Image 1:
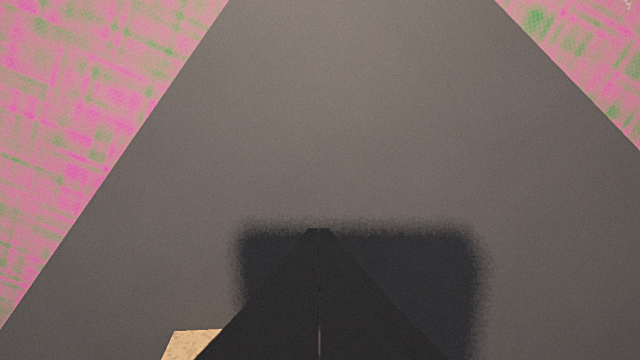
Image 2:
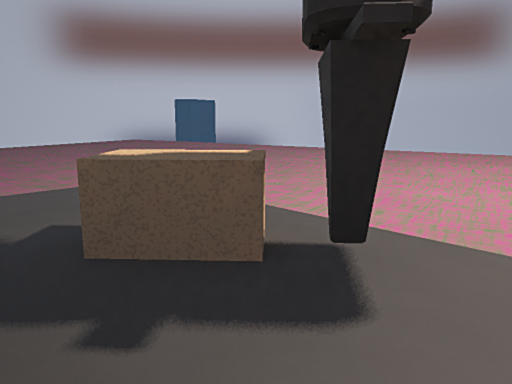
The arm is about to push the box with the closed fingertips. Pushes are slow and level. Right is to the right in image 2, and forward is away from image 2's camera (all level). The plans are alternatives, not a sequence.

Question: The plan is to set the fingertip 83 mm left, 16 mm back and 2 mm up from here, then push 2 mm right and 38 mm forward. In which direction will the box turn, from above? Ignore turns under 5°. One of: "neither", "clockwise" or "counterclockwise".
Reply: neither

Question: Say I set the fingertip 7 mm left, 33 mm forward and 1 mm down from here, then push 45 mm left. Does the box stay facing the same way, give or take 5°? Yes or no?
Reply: Yes

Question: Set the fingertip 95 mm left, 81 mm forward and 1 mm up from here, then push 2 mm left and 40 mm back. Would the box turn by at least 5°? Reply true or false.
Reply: true

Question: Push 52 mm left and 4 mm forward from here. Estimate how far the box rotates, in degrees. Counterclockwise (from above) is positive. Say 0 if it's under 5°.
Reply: -8

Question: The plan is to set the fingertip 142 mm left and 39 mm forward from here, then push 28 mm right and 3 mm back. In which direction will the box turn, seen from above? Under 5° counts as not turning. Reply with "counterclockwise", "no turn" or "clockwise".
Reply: no turn

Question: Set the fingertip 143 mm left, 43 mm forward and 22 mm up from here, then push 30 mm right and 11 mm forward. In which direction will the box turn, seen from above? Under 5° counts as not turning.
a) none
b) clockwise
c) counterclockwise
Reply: b

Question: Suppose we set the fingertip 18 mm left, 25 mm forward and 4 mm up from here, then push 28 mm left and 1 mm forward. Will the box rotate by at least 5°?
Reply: No.

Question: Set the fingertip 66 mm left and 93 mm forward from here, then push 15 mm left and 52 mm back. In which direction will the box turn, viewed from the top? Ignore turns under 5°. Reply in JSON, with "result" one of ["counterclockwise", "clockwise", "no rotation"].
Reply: {"result": "no rotation"}

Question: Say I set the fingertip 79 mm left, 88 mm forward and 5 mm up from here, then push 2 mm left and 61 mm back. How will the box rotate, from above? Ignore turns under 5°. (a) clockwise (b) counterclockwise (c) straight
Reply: c

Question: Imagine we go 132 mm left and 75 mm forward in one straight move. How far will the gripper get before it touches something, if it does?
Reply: About 33 mm

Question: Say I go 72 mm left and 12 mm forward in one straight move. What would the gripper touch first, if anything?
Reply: The box

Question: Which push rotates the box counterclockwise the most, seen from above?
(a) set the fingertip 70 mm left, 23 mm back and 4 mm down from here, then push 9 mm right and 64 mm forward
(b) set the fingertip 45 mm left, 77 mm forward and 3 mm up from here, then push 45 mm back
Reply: (a)
